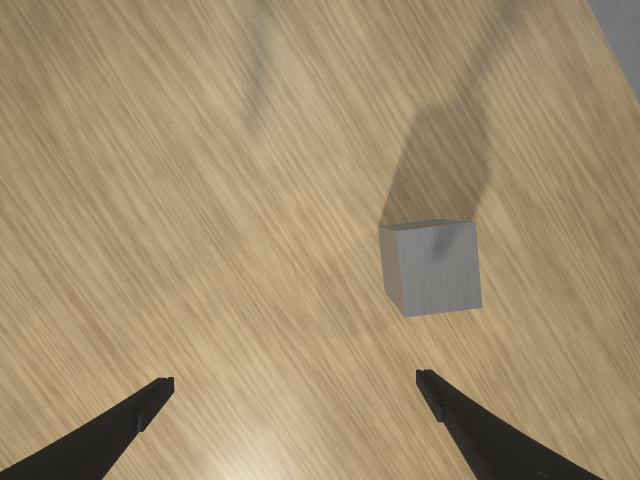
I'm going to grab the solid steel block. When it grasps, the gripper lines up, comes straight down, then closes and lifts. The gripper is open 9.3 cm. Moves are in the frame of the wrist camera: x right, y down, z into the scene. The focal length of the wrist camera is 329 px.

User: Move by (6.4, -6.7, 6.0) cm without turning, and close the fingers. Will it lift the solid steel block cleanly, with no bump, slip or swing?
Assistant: No.
